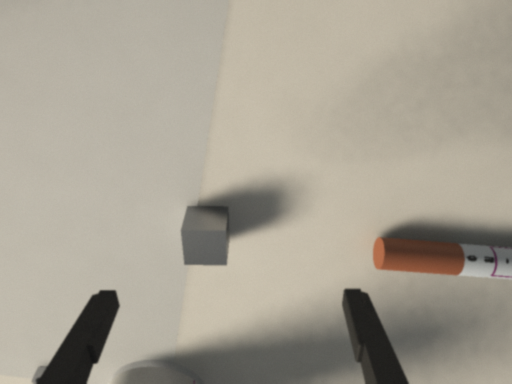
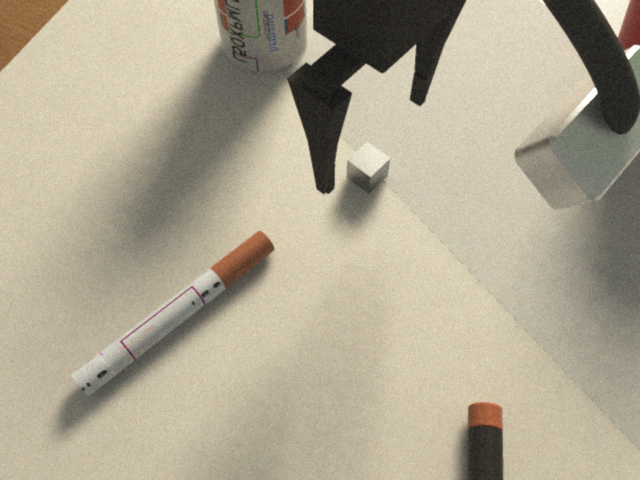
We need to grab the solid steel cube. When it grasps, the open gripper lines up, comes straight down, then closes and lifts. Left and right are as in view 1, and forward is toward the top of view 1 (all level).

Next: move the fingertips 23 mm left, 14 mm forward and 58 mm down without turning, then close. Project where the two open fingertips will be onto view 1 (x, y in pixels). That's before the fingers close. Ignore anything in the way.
[100, 183] and [273, 182]

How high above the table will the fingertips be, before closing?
6 mm

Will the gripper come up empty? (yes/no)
yes

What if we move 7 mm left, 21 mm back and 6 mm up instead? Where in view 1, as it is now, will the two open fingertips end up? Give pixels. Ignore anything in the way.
[103, 351] and [319, 350]

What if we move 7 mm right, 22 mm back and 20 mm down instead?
[157, 301] and [344, 300]
